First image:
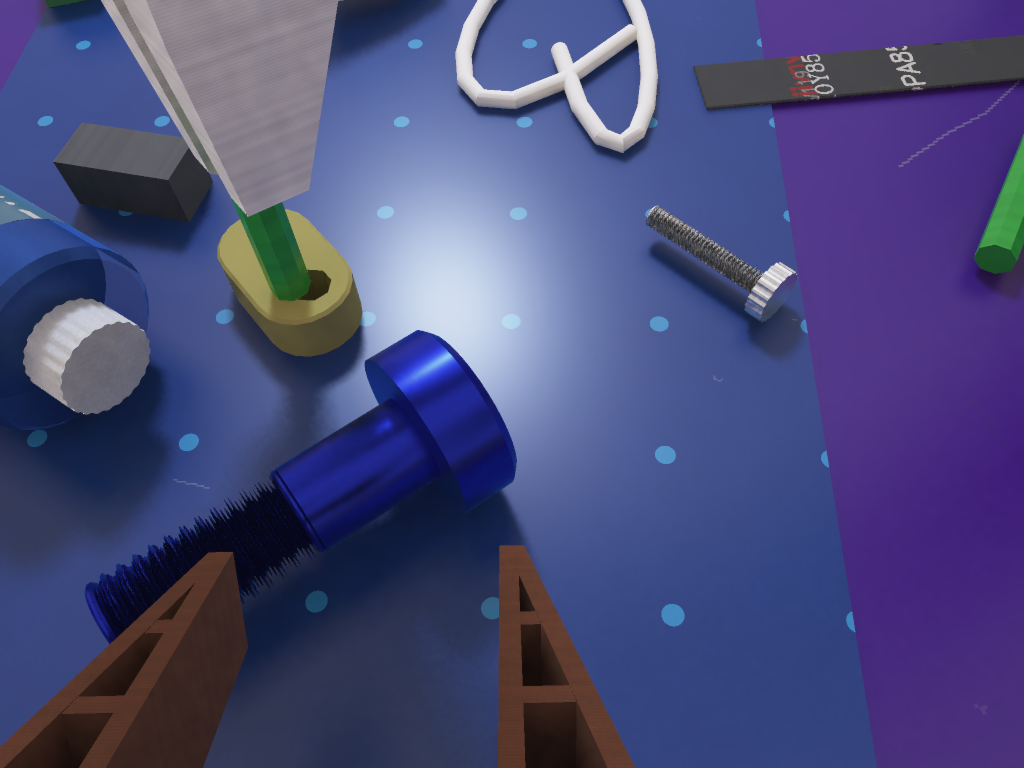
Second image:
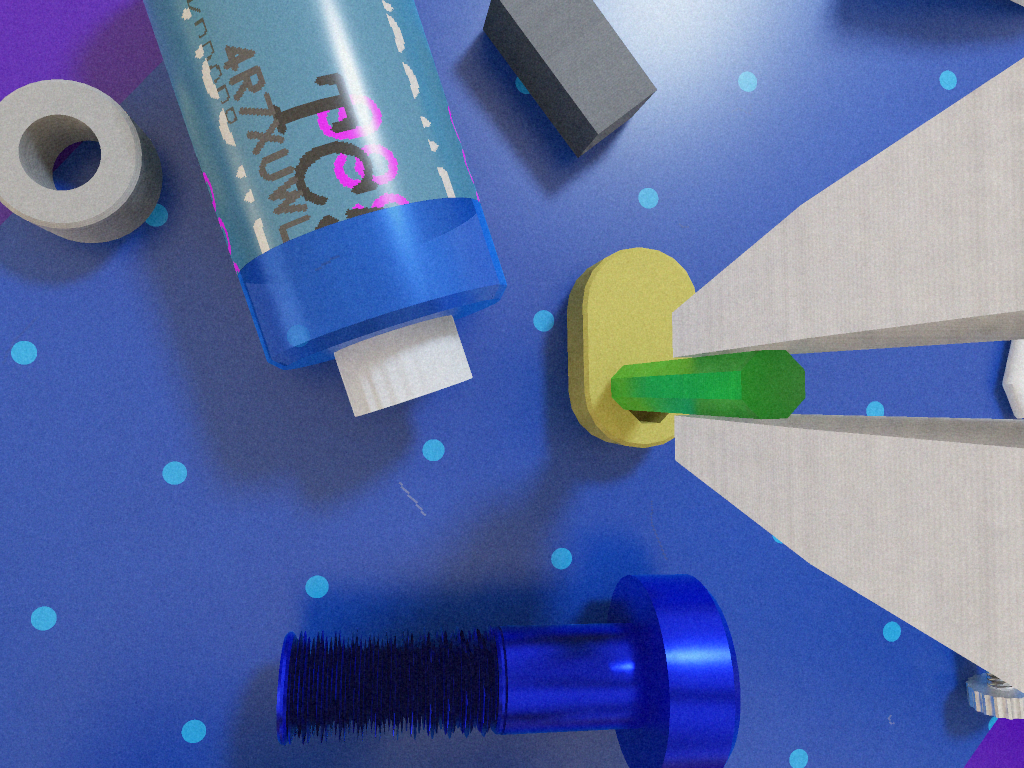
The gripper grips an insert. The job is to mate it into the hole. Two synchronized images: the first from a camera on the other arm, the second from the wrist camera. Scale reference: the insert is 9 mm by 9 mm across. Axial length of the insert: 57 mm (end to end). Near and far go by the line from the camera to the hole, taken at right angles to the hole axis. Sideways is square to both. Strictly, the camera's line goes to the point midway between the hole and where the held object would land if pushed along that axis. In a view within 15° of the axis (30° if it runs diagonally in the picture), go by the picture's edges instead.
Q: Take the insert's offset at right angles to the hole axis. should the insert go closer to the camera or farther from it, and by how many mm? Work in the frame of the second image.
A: farther from the camera, 4 mm
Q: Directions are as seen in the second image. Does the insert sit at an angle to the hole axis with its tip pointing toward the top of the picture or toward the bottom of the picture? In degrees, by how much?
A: 0°
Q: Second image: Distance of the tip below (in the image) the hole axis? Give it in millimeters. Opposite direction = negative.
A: -3
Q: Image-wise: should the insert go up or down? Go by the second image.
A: Down
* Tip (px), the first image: (291, 285)
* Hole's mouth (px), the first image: (310, 285)
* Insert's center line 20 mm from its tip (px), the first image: (268, 228)
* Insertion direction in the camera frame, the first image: [0.04, 0.54, 0.84]
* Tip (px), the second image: (632, 387)
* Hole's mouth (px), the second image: (650, 400)
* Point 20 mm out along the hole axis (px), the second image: (689, 401)
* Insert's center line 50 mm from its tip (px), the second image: (748, 384)
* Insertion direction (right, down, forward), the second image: [-0.17, 0.01, 0.99]
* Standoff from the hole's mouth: 0 mm
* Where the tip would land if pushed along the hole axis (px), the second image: (632, 387)
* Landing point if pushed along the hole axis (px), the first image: (291, 286)
